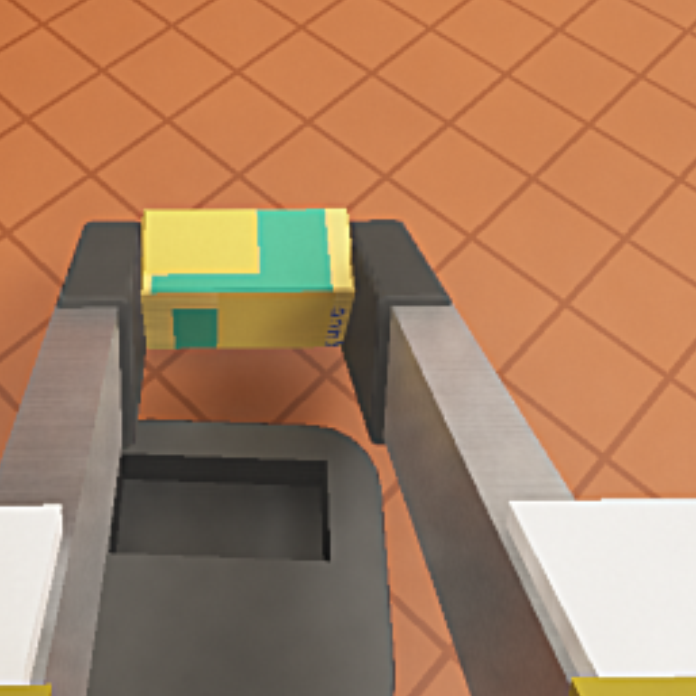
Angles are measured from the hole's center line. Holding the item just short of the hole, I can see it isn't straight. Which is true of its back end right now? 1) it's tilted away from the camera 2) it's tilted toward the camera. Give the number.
2
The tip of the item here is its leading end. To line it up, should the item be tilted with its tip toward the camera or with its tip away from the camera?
Tilt it 3.9° with its tip toward the camera.
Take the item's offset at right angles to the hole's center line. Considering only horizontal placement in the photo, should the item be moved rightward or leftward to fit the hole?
It should be moved leftward.
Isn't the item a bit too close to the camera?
No
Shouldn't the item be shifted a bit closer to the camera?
Yes
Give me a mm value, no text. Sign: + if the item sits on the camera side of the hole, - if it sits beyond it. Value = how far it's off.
-34.1
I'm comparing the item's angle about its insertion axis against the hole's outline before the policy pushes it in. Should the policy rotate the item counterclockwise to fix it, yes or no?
No.
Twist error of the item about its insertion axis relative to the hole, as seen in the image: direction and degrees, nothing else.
counterclockwise 2.8°
